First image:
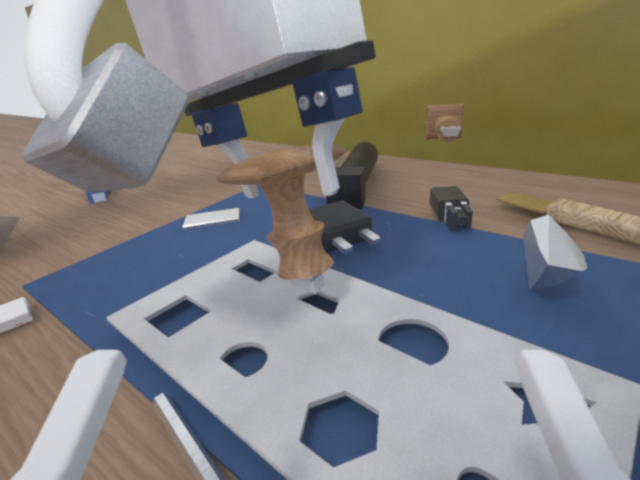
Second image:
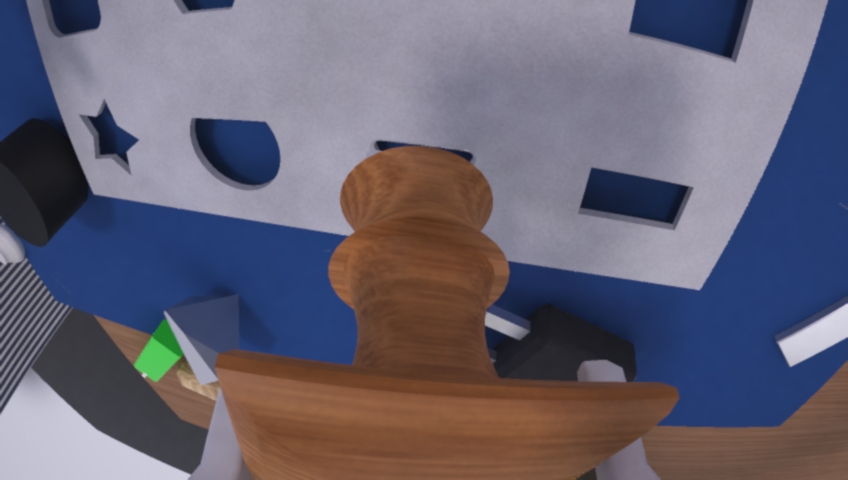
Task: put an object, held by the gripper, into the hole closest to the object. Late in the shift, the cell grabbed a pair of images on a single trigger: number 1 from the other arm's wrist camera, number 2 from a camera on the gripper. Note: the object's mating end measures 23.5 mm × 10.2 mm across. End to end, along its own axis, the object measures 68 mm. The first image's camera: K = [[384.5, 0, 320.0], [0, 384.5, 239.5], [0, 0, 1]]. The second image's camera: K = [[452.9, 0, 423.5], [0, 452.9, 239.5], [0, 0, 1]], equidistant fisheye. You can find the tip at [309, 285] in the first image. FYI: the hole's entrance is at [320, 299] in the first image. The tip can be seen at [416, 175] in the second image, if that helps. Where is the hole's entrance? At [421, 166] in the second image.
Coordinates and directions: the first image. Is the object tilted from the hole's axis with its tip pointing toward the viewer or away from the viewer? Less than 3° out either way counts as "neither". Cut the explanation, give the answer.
Toward
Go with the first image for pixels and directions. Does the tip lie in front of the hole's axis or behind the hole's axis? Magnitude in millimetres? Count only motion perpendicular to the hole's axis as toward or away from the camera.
3 mm in front
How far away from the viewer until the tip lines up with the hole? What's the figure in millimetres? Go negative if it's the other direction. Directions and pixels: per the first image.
3
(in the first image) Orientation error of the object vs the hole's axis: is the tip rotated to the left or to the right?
Right
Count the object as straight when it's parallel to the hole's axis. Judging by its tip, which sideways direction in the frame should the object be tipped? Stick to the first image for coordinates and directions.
Left
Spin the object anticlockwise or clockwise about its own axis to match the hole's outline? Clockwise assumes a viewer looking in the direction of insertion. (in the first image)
Anticlockwise
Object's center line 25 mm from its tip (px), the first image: [297, 239]
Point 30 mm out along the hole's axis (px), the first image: [315, 250]
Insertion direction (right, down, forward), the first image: [0.08, 0.89, 0.46]
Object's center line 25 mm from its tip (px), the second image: [419, 258]
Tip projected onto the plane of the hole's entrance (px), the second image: [426, 148]
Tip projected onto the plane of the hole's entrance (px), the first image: [312, 304]
